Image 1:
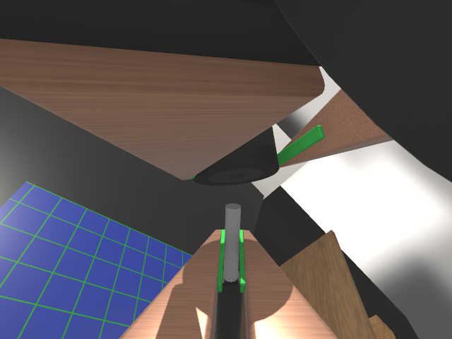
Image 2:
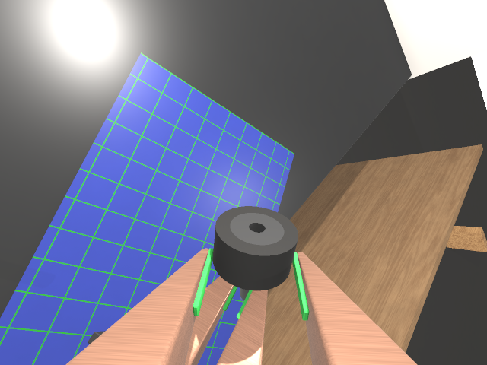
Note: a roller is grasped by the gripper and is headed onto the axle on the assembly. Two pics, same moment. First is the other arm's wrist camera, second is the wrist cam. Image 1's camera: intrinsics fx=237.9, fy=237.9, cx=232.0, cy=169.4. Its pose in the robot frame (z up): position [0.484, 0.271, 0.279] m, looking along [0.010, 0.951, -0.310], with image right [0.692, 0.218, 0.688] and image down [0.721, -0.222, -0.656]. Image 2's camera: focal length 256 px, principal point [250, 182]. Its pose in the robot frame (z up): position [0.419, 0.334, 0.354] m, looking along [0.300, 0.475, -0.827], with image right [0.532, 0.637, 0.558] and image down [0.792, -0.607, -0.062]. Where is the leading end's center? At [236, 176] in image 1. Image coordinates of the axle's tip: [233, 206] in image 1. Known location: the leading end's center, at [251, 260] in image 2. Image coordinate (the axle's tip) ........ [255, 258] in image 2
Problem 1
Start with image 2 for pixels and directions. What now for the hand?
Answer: Tilt the roller's rear end 30° nearer to the camera, pivoting on its leading end. Move the roller 1.7 mm to the right and 7.4 mm further from the camera. Then push it straight on.
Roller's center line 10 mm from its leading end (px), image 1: [233, 155]
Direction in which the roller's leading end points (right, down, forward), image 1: [0.12, 0.96, -0.25]
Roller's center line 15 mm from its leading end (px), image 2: [255, 236]
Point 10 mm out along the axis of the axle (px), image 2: [256, 252]
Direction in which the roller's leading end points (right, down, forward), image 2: [-0.13, 0.90, 0.42]
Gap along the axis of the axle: 17.2 mm
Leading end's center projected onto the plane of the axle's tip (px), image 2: [250, 271]
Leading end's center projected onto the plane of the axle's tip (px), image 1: [234, 212]

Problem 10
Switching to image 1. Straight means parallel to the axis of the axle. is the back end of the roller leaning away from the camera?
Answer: yes

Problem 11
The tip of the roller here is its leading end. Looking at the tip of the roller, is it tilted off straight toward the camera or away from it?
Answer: Toward
